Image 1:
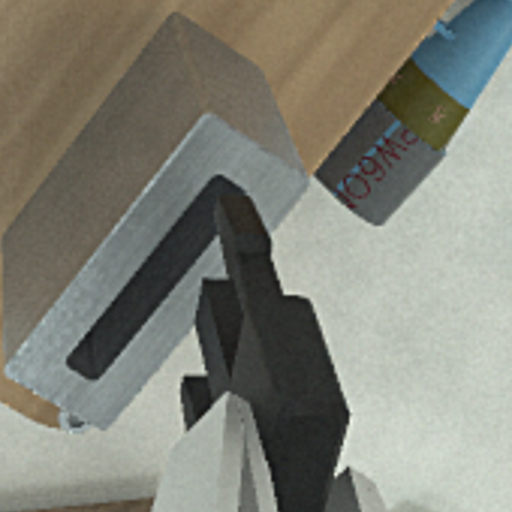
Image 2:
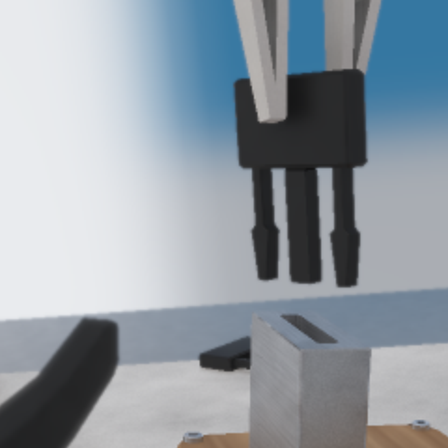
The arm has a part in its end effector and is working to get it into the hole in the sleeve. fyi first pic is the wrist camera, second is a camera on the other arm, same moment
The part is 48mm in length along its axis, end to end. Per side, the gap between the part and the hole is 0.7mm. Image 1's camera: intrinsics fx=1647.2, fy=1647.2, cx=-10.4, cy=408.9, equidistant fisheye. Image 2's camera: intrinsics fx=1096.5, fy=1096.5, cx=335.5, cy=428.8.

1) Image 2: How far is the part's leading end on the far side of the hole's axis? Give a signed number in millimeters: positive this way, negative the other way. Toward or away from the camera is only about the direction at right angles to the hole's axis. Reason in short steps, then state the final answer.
Image 2: leading end at (306, 282), hole at (307, 328)
Image 1: leading end at (214, 299), hole at (154, 280)
Let g be the gap along the axis, d the offset away from image 2's camera, and s the offset to the right in image 2
s ≈ -0.8 mm
In image 2 it looks 10.9 mm out along the axis: 0.98 g + 0.2 d = 10.9
In image 1 it looks 7.0 mm across the axis (right is positive): -0.9 d - 0.45 s = 7.0
Solving: g = 12.6 mm, d = -7.4 mm
Answer: -7.4
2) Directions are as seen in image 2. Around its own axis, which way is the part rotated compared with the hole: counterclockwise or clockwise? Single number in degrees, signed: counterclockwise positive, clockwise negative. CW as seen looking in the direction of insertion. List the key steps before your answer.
Across its leading end, its midline runs from (263, 278) to (352, 286)
Matched to the hole, that would run from (289, 275) to (325, 290)
So it's rolled about 29° counterclockwise
Answer: 29
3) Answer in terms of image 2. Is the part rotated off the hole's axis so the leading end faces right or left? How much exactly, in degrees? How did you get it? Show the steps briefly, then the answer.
Leading end at (306, 282)
30 mm back along its center line: (300, 154)
If it were straight, that would be at (311, 155)
The difference has a component of 11.0 px left
At about 4.27 px/mm, that's 11.0 / 4.27 = 2.6 mm
Its tail end leans asin(2.6 / 30) = 5° that way, so its leading end points right
Answer: right, 5 degrees
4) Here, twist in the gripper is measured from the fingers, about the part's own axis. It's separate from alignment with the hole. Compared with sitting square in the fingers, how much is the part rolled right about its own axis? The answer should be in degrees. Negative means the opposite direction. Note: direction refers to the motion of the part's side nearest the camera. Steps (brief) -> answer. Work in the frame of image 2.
Across its leading end, its midline runs from (263, 278) to (352, 286)
Square in the fingers, that would run from (289, 275) to (325, 290)
So it's rolled about 29° right
Answer: 29
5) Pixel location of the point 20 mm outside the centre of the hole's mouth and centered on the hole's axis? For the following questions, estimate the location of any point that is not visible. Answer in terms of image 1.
(168, 356)
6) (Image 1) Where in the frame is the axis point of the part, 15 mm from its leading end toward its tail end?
(233, 368)
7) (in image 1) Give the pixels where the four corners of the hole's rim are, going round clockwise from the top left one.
(216, 170), (251, 193), (95, 384), (61, 364)
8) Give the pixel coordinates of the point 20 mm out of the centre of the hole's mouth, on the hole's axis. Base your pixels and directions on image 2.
(310, 248)
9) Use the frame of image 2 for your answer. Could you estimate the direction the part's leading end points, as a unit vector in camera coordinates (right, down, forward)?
[0.04, 0.96, 0.27]
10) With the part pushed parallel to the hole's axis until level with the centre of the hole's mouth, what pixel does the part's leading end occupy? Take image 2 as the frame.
(304, 334)
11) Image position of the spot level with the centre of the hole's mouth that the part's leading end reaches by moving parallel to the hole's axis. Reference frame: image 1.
(203, 253)
